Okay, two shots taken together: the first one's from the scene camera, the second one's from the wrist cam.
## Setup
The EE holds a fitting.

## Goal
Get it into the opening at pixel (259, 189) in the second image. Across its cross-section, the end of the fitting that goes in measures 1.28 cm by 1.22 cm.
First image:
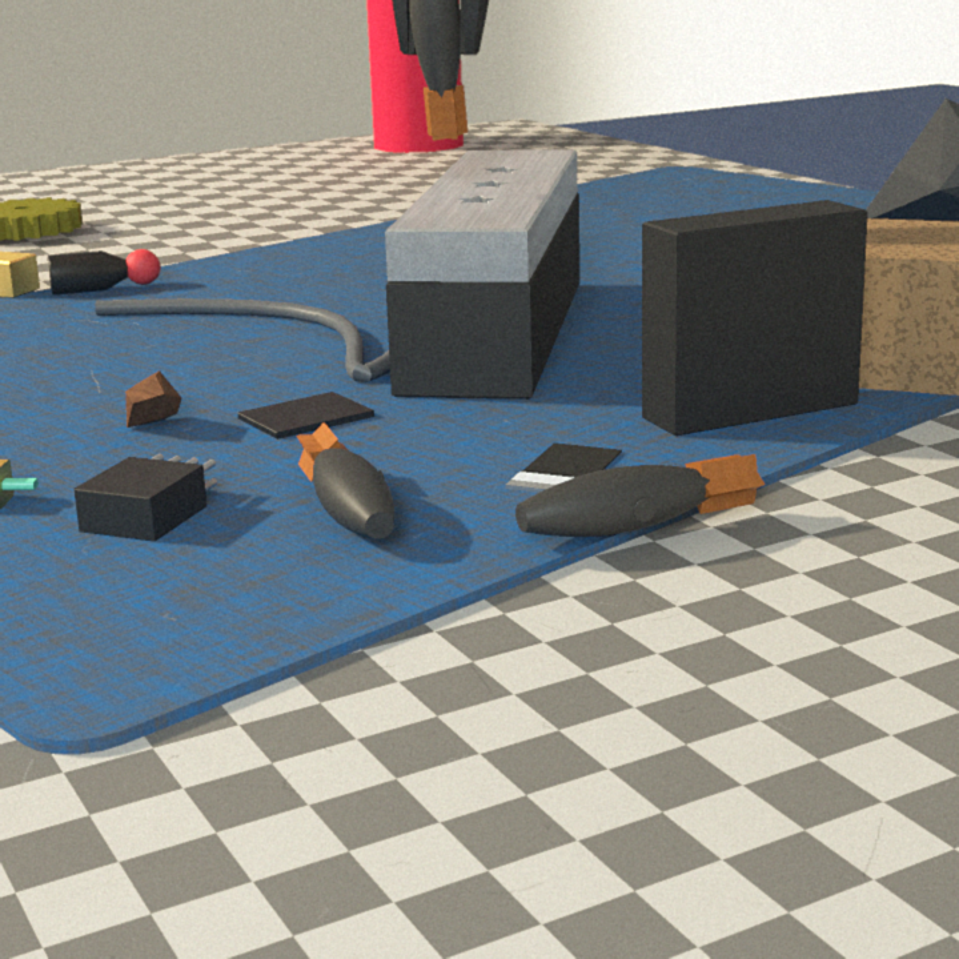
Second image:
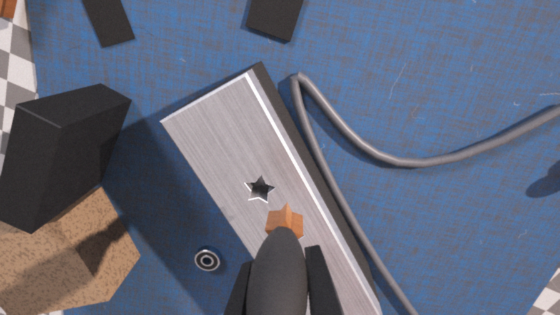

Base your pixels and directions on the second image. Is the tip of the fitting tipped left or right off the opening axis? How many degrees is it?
Right, 1°

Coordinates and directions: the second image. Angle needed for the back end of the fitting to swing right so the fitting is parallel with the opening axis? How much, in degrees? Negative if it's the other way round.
1

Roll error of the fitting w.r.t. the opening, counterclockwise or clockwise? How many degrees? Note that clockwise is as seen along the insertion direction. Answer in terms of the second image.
Counterclockwise, 2°

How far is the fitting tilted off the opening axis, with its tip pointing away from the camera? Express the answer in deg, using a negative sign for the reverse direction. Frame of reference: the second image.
6

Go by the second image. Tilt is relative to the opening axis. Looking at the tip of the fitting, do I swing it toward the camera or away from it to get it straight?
Toward

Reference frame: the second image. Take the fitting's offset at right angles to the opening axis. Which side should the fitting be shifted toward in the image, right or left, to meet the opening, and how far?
Left, 12.0 mm

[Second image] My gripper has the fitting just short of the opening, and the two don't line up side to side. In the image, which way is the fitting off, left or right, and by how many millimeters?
Right, 12.0 mm
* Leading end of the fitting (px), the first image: [447, 135]
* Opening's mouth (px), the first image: [476, 199]
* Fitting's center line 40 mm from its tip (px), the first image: [434, 5]
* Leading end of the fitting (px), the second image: [285, 217]
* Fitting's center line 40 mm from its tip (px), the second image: [277, 290]
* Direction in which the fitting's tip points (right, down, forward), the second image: [0.06, -0.27, 0.96]
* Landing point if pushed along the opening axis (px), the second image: [286, 193]
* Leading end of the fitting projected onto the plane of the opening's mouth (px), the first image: [449, 195]

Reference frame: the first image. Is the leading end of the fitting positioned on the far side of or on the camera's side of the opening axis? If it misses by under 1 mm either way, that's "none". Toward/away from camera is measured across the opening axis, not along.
Far side
